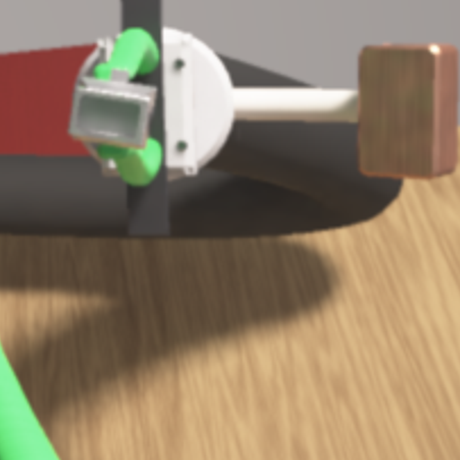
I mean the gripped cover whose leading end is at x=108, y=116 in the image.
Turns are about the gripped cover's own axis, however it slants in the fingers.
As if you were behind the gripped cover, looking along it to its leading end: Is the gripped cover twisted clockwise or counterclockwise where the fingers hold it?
counterclockwise
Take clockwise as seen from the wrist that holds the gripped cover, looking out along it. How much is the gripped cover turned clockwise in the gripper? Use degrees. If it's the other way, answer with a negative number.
-11
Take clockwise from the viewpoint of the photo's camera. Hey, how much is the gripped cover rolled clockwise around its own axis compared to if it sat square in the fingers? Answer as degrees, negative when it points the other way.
11
